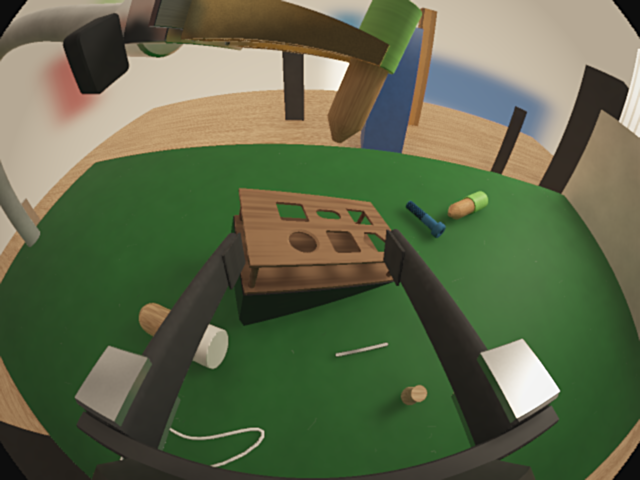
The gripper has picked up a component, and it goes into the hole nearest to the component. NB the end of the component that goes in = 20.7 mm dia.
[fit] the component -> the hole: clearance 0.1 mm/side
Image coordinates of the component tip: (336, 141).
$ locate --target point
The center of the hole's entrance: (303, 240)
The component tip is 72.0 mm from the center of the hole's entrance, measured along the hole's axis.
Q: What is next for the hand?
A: Shift the component 4.9 mm right and 5.6 mm toward the camera. Then slide it straight in.
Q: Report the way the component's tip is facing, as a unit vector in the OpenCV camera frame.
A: [-0.34, 0.71, 0.62]
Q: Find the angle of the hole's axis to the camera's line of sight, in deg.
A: 50°
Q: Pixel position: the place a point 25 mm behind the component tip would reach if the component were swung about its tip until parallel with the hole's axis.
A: (353, 101)
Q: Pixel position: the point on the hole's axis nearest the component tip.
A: (343, 147)
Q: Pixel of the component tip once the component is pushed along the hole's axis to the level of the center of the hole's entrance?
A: (298, 233)
